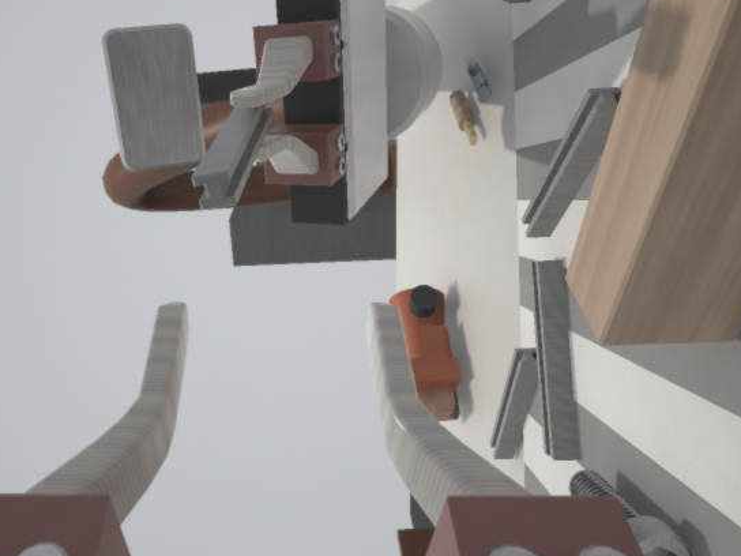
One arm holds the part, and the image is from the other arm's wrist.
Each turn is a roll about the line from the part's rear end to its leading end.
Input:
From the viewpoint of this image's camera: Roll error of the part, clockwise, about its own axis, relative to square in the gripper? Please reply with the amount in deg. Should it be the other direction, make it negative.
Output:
-7.4

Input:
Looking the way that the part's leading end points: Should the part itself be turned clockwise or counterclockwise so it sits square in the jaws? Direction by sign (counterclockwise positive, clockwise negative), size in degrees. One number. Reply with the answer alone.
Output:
7.4

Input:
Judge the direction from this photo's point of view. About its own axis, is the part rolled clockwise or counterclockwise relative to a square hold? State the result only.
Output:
counterclockwise

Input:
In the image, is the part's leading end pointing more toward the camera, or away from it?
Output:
toward

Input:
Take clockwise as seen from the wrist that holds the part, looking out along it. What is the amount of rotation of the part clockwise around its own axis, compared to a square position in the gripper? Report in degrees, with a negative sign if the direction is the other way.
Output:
7.4
